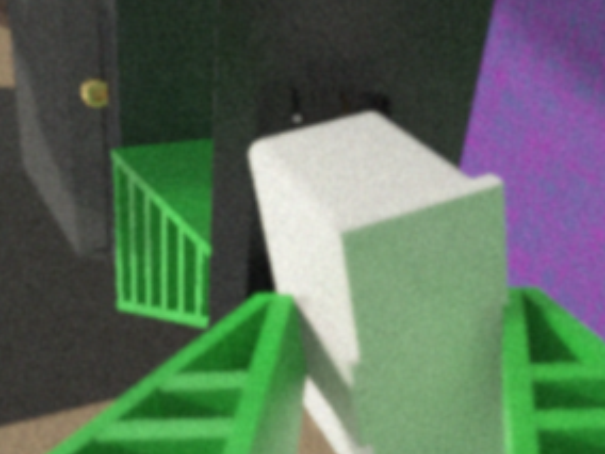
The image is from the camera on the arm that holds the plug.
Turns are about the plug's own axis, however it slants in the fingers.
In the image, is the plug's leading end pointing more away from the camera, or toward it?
Away
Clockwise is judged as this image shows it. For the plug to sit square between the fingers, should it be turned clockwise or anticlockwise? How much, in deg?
Clockwise, 2°
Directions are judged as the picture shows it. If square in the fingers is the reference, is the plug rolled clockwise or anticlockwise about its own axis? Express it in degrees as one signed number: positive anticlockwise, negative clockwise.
+2
